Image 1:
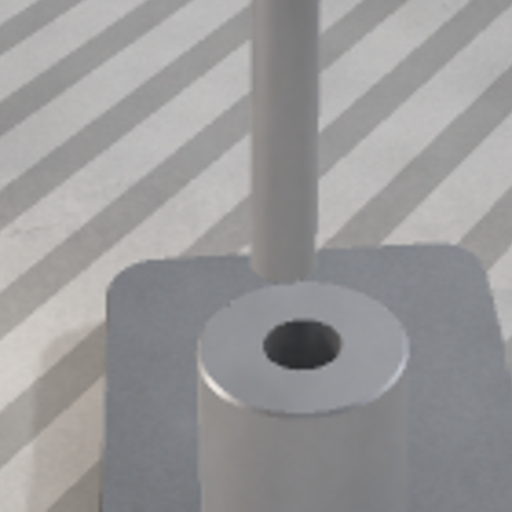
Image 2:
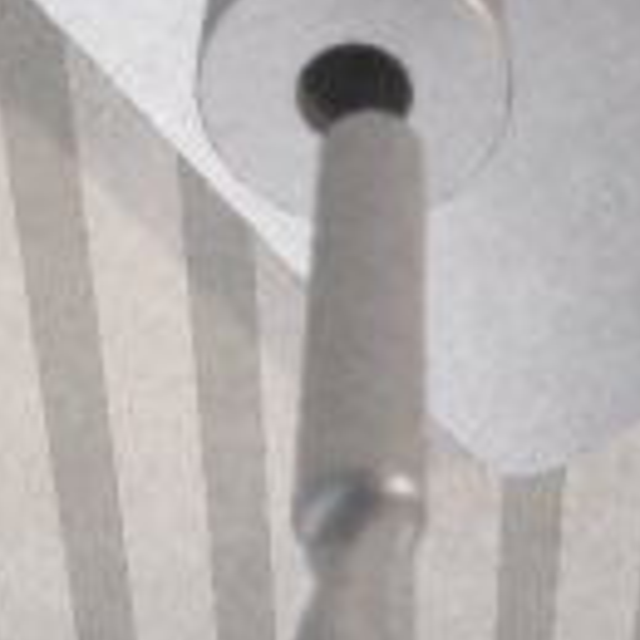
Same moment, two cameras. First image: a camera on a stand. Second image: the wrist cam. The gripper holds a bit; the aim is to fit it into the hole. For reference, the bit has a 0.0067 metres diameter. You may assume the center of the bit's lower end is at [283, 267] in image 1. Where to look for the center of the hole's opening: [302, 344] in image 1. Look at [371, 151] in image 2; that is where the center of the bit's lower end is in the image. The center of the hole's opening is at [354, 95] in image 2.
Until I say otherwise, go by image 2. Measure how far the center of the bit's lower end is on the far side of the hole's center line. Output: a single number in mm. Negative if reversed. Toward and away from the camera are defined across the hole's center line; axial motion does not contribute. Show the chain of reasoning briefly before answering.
Image 2: leading end at [371, 151], hole at [354, 95]
Image 1: leading end at [283, 267], hole at [302, 344]
Let g be the gap along the axis, d the offset away from image 2's camera, and s the offset to the right in image 2
s ≈ 1.1 mm
In image 2 it looks 3.5 mm out along the axis: 0.5 g + 0.87 d - 0.01 s = 3.5
In image 1 it looks 7.3 mm out along the axis: 0.79 g + 0.5 d + 0.34 s = 7.3
Solving: g = 9.8 mm, d = -1.6 mm
Final answer: -1.6
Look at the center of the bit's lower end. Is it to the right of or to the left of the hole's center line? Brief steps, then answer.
Leading end at [371, 151], hole at [354, 95]
Gap along the axis ≈ 9.7 mm
Pushed straight in, it lands at [371, 75]
Its miss has a component of 17.1 px right
Scale that way ≈ 14.87 px/mm
Offset = 17.1 / 14.87 = 1.1 mm
Final answer: right
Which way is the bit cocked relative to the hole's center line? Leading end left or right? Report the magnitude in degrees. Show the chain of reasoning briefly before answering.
Leading end at [371, 151]
30 mm back along its center line: [360, 474]
If it were straight, that would be at [371, 469]
The difference has a component of 11.0 px left
At about 20.12 px/mm, that's 11.0 / 20.12 = 0.5 mm
Its back end leans asin(0.5 / 30) = 1° that way, so its leading end points right
Final answer: right, 1°
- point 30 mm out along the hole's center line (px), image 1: [299, 86]
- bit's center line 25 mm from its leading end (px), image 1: [285, 46]
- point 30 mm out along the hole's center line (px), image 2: [350, 371]
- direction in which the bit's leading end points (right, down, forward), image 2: [0.00, -0.60, 0.80]
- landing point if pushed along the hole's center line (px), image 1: [284, 349]
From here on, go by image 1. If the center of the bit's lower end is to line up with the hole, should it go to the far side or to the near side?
far side
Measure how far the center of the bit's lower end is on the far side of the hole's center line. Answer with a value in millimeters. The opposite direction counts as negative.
-0.6
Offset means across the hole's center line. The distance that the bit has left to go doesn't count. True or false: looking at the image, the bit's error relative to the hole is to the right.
False
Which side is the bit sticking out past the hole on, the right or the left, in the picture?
left
